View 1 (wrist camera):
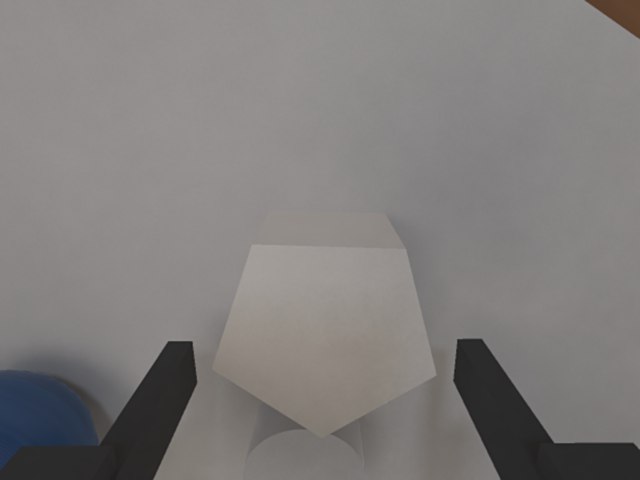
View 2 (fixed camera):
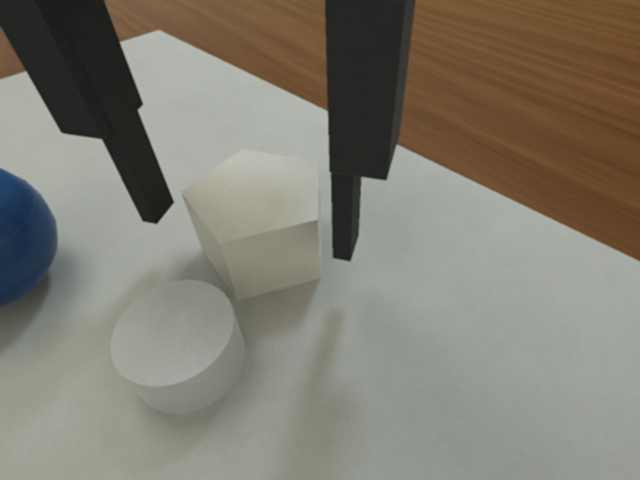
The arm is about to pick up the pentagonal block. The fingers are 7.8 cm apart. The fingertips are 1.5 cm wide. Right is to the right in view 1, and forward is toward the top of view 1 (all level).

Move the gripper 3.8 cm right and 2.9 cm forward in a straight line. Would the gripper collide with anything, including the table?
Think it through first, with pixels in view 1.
Path of the gripper's tip: (324, 359) to (461, 269)
Height above the table: 2.5 cm to 2.5 cm
After 1.0 cm, a finger hits the pentagonal block at (212, 369).
Answer: Yes
